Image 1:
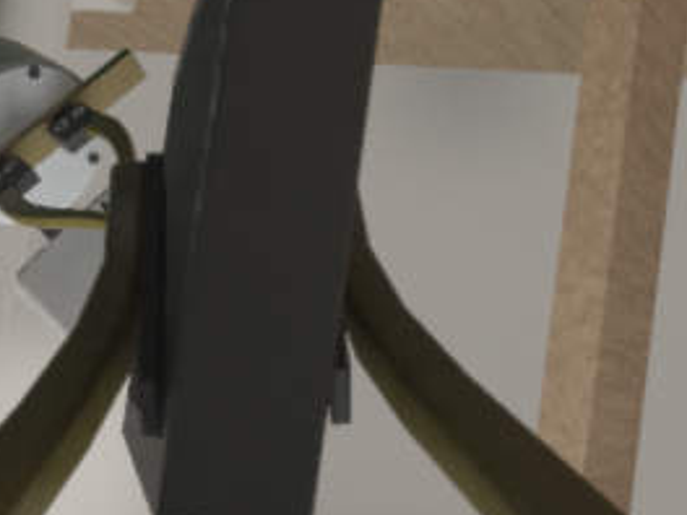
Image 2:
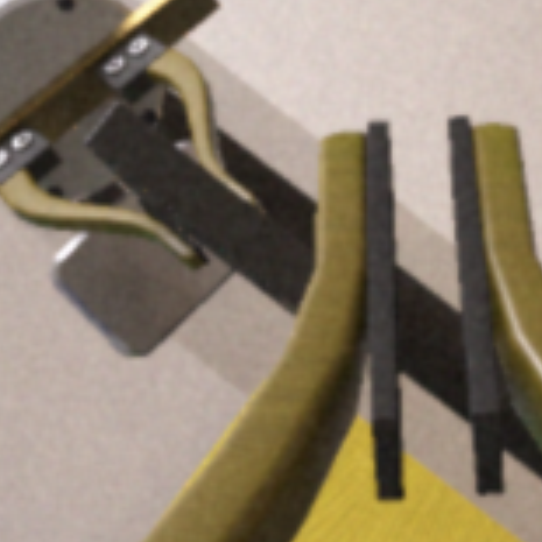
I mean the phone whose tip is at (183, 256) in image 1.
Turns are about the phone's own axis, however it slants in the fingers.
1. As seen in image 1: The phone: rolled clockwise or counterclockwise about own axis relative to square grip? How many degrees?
11° clockwise
